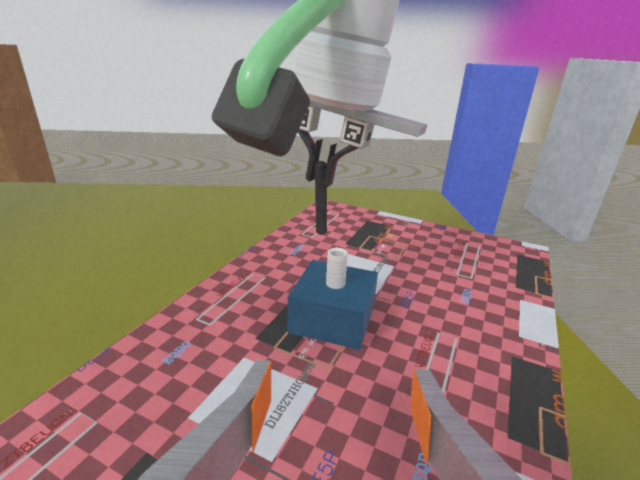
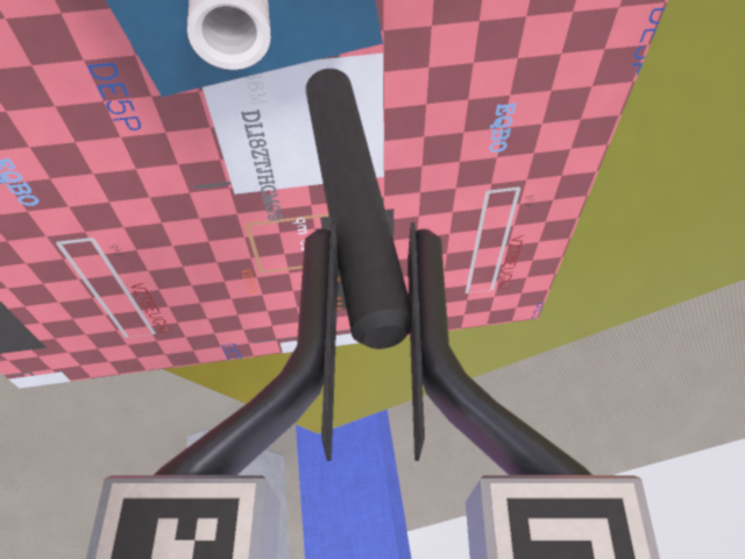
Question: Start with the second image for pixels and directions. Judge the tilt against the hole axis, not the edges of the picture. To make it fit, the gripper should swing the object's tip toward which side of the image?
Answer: Right
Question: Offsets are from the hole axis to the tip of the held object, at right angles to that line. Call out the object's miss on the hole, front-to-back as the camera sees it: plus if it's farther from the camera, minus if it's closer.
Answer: +4.9 mm
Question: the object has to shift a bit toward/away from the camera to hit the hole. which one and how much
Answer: toward, 4.9 mm
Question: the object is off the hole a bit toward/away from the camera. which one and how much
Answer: away, 4.9 mm
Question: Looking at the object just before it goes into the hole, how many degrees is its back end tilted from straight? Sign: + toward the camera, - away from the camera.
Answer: +2°
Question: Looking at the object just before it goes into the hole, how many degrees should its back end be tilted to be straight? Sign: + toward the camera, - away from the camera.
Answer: -2°
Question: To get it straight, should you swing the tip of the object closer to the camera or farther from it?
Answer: closer
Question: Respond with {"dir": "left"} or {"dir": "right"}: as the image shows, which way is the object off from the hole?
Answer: {"dir": "right"}
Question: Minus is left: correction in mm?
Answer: -17.3 mm
